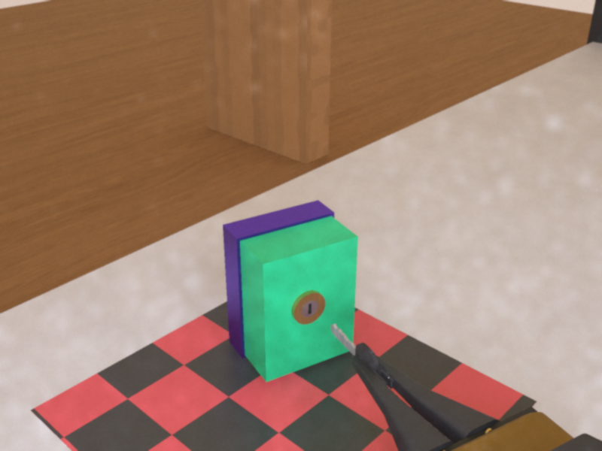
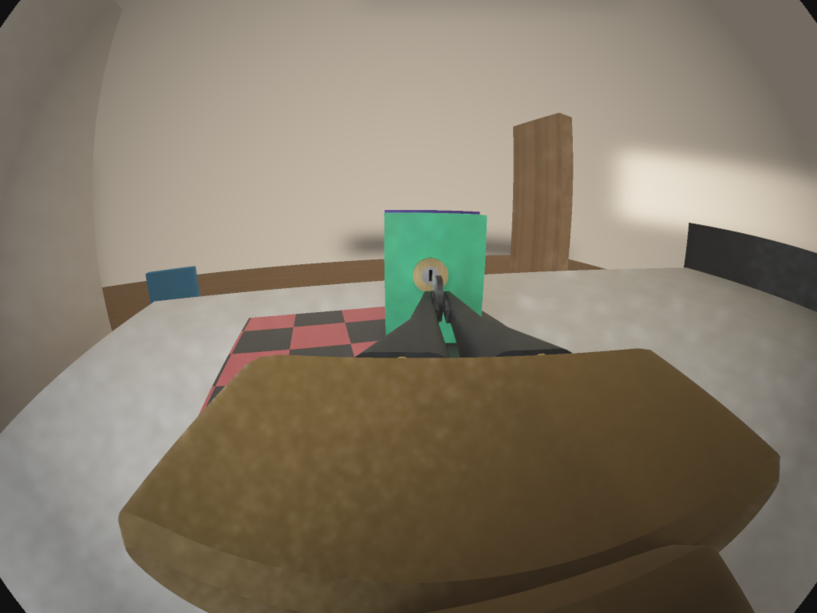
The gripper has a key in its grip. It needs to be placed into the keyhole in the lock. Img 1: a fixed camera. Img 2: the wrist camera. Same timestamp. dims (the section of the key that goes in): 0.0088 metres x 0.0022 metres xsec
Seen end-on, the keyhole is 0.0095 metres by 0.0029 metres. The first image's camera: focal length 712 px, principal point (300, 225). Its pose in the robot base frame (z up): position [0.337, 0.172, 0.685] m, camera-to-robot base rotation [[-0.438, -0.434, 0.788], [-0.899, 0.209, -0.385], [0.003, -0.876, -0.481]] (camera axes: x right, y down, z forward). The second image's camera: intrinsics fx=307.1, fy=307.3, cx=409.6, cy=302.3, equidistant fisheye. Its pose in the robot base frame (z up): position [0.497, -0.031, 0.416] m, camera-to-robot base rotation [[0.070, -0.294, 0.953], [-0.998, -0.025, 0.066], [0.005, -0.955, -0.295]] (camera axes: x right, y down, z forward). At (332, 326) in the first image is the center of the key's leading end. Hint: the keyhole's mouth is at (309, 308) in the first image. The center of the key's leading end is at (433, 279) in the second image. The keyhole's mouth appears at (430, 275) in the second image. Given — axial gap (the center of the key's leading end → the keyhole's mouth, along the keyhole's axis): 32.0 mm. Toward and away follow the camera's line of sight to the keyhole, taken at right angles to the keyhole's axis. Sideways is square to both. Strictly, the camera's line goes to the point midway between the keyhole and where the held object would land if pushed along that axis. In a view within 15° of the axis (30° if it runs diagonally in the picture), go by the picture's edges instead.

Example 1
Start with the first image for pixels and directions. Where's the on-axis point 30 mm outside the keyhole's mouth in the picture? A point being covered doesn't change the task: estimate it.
(330, 329)

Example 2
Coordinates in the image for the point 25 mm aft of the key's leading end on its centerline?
(350, 345)

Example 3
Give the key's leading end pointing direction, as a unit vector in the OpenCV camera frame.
[-0.49, -0.43, 0.76]

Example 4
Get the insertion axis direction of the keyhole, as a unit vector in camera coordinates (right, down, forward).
[-0.50, -0.42, 0.76]

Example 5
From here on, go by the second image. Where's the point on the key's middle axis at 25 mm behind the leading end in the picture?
(435, 288)

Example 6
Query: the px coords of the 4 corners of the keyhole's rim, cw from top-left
(428, 269), (432, 269), (432, 281), (428, 281)

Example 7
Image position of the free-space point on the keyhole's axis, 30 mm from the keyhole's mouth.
(433, 284)

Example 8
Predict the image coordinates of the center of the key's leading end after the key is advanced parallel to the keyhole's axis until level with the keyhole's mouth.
(430, 270)

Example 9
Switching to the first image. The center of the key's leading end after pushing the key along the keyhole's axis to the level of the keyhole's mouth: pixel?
(309, 304)

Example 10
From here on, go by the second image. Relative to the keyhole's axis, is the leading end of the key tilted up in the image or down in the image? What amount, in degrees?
0 deg

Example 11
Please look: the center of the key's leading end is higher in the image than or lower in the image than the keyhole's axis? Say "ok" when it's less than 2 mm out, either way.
Higher

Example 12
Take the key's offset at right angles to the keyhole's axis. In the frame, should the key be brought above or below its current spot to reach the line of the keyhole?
Below

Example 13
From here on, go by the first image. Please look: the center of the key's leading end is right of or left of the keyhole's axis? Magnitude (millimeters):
2.4 mm right

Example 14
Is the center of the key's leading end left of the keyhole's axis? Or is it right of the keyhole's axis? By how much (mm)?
2.4 mm right
